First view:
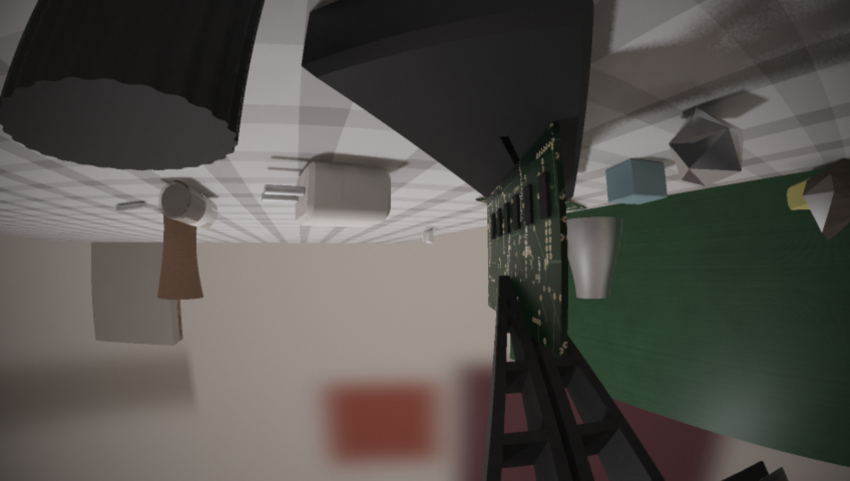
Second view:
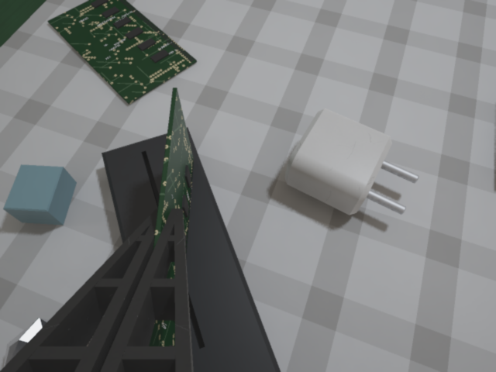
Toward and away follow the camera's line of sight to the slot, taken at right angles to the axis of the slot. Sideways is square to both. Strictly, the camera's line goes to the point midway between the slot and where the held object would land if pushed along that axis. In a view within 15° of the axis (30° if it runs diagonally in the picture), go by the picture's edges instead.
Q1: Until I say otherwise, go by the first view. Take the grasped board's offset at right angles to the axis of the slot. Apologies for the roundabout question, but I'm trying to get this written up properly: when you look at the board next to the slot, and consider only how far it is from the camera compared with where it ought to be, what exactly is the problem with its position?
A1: It's too close to the camera
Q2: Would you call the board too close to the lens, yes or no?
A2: Yes
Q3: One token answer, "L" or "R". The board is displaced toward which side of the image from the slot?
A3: L
